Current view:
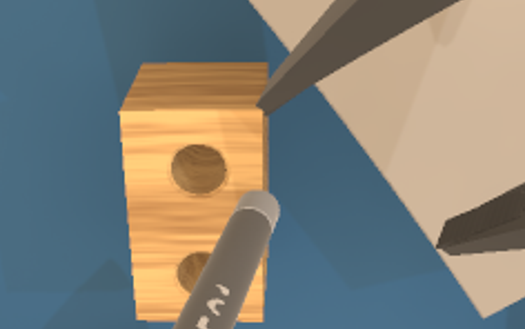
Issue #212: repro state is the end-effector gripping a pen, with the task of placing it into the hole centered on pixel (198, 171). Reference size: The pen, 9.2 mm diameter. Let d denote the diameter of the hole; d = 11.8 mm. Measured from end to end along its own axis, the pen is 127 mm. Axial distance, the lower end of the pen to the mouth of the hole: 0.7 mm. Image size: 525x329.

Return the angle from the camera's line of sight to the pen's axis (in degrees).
23°
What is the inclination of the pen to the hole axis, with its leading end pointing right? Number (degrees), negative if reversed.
8
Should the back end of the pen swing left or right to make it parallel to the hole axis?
right
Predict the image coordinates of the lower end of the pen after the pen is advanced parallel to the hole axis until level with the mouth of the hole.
(259, 206)
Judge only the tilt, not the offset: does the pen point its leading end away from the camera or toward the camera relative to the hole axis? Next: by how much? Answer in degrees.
away, 3°
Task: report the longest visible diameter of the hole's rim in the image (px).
56 px
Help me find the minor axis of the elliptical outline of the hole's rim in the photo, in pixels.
50 px
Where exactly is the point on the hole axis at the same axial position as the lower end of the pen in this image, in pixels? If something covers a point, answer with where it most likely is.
(197, 172)
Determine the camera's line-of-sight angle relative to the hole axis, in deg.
24°
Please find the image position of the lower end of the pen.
(259, 207)
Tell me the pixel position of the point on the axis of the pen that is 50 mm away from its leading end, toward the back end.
(212, 310)
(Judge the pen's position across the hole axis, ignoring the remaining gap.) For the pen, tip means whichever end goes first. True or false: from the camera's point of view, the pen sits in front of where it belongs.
False
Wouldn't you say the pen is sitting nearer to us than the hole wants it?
No
